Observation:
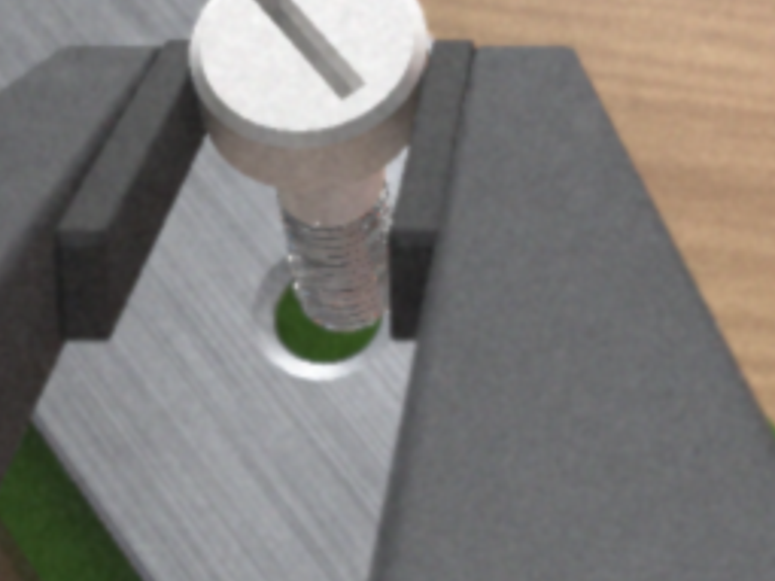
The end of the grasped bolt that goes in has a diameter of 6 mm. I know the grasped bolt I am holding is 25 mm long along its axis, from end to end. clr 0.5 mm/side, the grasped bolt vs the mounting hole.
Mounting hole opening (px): [326, 308]
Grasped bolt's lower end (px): [348, 284]
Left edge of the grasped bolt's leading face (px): [297, 296]
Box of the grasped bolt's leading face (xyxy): [297, 239, 399, 331]
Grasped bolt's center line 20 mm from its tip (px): [316, 93]
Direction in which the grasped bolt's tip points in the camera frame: [-0.01, 0.65, 0.76]
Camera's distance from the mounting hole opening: 14.5 cm
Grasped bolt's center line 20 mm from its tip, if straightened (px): [312, 94]
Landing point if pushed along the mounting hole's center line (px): [368, 389]
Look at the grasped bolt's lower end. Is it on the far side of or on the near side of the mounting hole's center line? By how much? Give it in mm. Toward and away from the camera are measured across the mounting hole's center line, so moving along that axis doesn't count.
Near side, 6.0 mm
